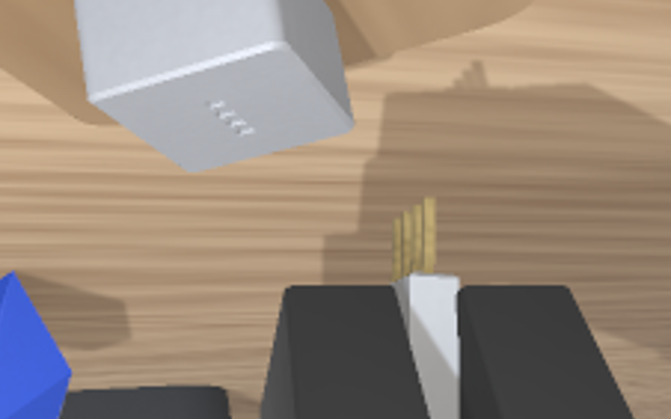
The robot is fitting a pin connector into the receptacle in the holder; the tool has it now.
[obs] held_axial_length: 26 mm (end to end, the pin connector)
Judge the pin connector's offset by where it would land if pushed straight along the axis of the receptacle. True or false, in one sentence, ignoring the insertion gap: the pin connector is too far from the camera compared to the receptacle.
True, it is too far from the camera.
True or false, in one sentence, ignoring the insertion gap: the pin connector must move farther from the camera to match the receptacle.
False, it must not move farther from the camera.
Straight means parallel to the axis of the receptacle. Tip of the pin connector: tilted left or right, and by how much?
Right by 12°
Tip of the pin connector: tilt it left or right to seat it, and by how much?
Left by 12°
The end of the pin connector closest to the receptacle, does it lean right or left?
It leans right.
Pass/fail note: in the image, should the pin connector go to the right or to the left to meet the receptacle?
To the left
